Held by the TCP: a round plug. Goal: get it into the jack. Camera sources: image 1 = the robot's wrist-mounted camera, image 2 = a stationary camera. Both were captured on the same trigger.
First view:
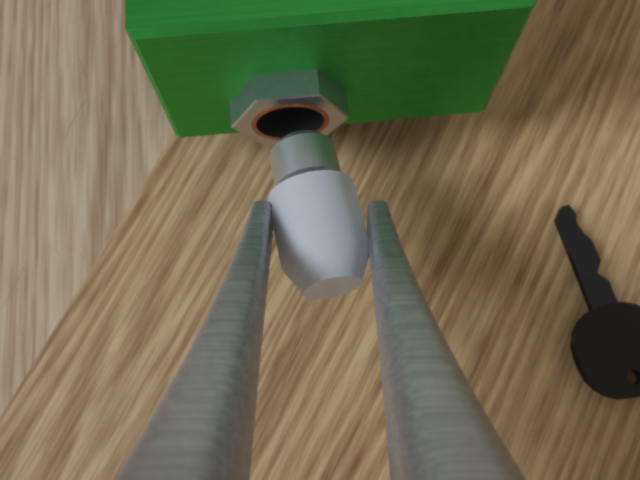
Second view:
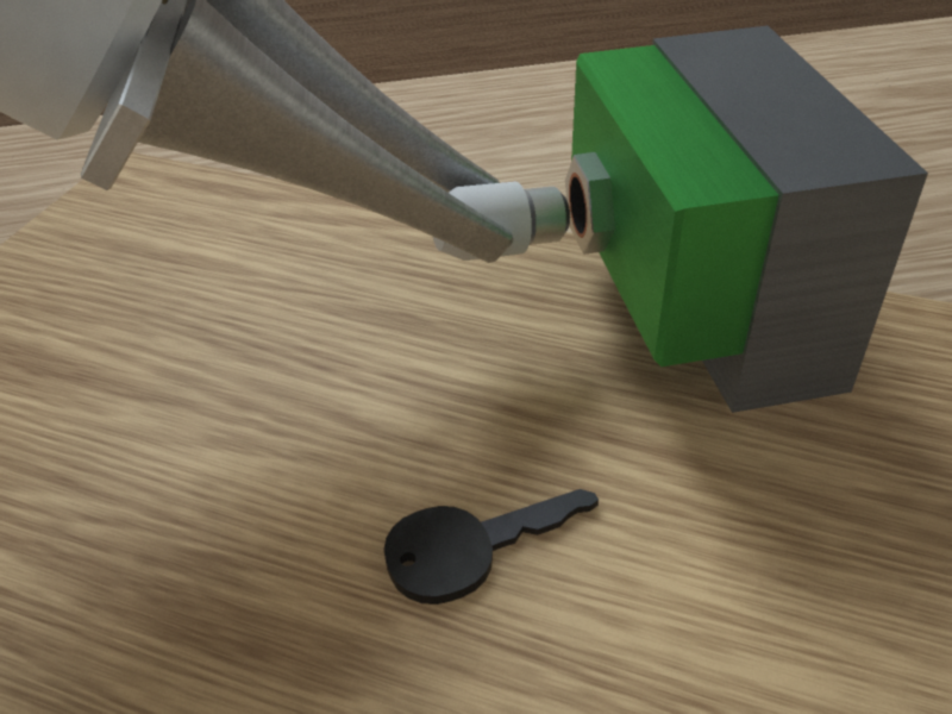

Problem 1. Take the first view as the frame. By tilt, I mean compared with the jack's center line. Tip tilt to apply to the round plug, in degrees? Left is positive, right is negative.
-6.5°
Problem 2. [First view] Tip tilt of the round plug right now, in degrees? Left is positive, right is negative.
+6.5°
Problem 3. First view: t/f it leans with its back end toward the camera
true
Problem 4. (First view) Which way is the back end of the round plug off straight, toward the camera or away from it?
Toward the camera, by 6.5°.
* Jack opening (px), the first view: (290, 123)
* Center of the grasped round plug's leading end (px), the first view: (299, 143)
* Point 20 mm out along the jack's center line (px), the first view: (297, 199)
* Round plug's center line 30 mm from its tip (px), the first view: (324, 253)
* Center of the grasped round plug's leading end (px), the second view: (562, 213)
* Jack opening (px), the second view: (577, 205)
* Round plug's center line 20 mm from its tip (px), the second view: (498, 220)
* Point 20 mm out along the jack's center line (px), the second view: (512, 214)
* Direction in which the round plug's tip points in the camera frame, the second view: [0.95, -0.14, 0.29]
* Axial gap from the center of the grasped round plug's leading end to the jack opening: 5 mm
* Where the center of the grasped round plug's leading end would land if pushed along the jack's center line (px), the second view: (579, 210)
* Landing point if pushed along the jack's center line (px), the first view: (298, 123)
